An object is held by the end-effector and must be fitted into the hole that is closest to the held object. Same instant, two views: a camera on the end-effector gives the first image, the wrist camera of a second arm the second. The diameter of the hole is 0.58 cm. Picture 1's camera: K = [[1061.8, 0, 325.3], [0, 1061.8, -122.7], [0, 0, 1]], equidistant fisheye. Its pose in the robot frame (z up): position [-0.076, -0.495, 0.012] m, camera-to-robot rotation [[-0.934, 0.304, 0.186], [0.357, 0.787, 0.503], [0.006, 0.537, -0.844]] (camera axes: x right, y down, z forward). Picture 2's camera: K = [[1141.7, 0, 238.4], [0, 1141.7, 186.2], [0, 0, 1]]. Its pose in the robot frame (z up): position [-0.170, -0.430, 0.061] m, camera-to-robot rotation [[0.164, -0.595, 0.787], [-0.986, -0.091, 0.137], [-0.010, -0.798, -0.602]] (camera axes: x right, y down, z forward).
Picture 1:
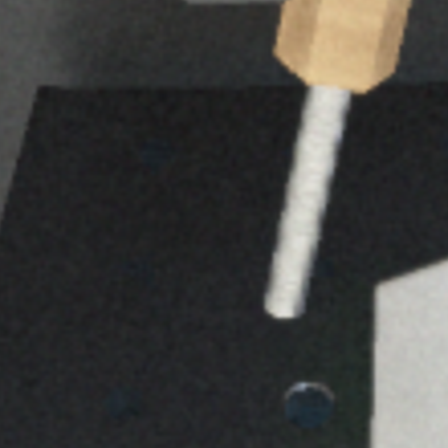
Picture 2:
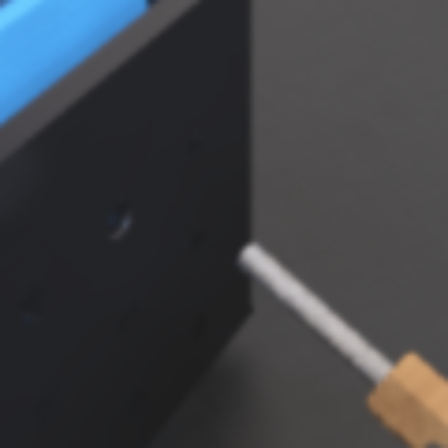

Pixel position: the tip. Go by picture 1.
(283, 306)

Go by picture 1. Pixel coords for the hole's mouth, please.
(308, 405)

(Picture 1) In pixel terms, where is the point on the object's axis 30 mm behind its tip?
(336, 55)

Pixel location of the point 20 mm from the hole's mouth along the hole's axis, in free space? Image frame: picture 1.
(302, 317)

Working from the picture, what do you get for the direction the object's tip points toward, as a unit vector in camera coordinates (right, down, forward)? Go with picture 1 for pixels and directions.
[-0.18, 0.95, 0.24]

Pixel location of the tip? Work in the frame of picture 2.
(246, 254)

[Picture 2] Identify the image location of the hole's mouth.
(119, 218)

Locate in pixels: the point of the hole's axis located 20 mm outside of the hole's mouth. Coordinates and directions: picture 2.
(227, 257)

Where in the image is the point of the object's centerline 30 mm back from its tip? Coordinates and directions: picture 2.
(394, 386)

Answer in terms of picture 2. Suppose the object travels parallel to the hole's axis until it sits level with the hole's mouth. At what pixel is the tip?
(126, 212)

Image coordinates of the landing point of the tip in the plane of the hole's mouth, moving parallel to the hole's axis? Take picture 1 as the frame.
(293, 405)

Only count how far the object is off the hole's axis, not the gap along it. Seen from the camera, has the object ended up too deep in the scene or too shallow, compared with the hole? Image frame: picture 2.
Too deep

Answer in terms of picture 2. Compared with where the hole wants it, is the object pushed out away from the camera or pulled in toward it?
Pushed out

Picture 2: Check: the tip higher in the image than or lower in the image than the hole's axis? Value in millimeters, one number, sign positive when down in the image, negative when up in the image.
-1.3

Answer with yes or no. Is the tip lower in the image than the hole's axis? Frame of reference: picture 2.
No

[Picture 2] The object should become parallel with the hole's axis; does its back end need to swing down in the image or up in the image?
Up

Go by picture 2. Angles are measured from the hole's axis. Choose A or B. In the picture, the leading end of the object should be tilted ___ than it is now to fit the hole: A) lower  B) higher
A
